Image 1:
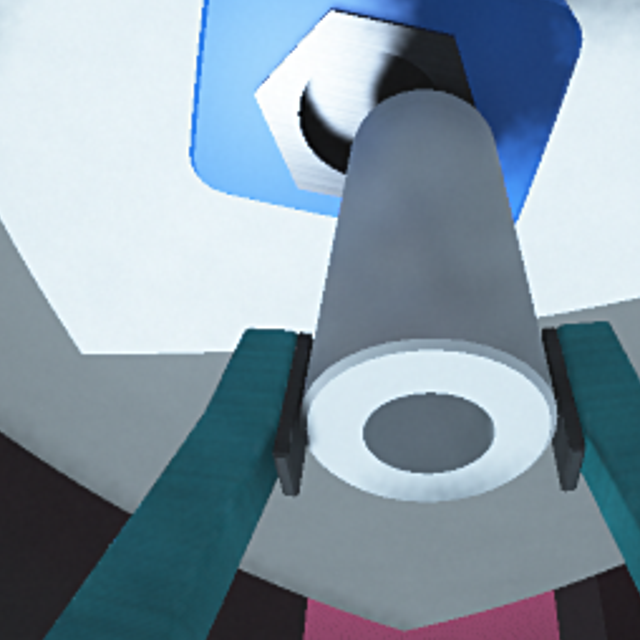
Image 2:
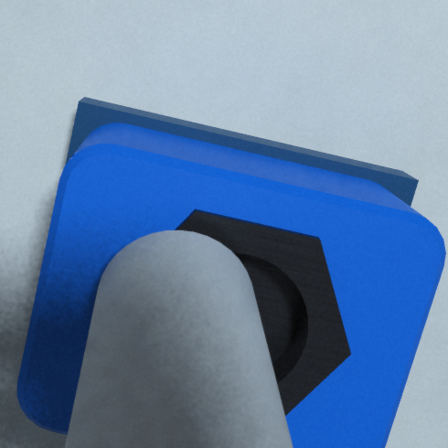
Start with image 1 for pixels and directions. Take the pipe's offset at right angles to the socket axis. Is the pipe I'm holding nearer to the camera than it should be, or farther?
It's farther than it should be.
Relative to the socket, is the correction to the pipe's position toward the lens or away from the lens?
Toward the lens
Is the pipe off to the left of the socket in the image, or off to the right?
It's off to the right.
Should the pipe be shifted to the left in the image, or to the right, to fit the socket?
It should be shifted to the left.
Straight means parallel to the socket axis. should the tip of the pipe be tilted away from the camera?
no
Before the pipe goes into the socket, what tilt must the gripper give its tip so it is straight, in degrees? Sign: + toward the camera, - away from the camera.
+6.0°
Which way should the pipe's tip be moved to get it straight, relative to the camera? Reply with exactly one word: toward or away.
toward
